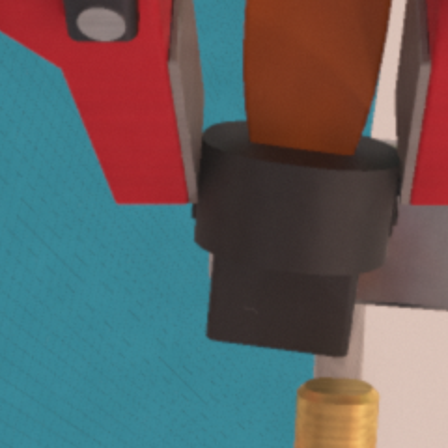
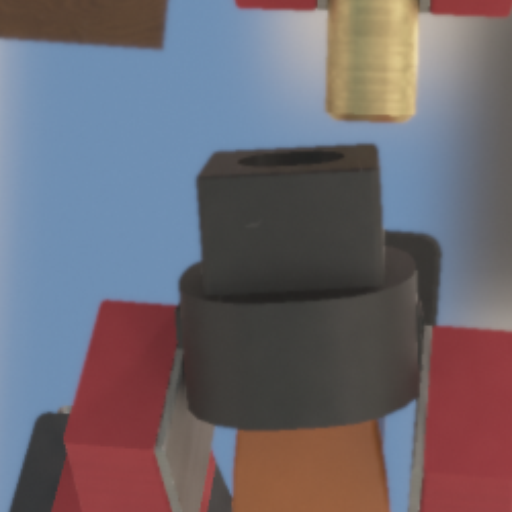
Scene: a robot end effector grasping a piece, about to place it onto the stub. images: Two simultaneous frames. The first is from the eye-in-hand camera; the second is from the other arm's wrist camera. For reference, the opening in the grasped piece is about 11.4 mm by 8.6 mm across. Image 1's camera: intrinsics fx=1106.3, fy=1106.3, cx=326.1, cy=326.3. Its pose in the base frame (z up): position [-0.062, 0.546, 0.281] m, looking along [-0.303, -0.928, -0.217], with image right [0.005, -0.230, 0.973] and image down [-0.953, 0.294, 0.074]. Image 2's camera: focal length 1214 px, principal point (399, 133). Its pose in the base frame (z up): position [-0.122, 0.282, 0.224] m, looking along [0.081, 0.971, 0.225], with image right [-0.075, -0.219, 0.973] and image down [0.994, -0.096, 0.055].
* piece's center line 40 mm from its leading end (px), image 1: (316, 25)
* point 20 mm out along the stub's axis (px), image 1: (347, 231)

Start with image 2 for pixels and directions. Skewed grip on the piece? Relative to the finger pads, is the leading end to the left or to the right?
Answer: left
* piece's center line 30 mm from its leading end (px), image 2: (307, 427)

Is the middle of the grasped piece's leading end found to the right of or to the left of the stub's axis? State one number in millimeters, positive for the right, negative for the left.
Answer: -8.6

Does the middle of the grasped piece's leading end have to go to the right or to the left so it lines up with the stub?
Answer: right

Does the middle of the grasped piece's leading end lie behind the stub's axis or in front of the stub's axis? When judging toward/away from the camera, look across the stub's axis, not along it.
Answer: in front
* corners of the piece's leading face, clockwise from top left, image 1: (221, 298), (351, 316), (347, 359), (204, 340)

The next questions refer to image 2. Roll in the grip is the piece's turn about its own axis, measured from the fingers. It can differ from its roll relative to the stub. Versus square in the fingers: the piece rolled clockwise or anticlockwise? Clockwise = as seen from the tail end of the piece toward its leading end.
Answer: clockwise

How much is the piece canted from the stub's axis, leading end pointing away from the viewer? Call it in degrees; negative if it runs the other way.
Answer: -3

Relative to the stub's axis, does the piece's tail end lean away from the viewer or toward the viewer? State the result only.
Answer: away
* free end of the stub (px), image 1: (338, 386)
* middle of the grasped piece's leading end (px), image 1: (281, 327)
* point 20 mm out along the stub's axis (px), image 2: (364, 290)
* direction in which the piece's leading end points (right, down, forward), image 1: [-0.12, 0.92, 0.37]
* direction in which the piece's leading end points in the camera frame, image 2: [-0.05, -0.99, -0.15]
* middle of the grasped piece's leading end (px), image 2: (291, 158)

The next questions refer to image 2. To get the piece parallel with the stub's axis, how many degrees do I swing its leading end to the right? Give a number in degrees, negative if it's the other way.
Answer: +5
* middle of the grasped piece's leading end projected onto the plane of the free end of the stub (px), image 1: (280, 351)
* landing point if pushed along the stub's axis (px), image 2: (292, 127)
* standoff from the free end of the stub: 3.3 mm
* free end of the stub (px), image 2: (370, 120)

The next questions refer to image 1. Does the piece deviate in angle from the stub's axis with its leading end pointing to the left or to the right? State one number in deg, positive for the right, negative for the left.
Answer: -4

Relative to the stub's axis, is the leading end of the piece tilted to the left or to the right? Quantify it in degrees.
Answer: left, 4°
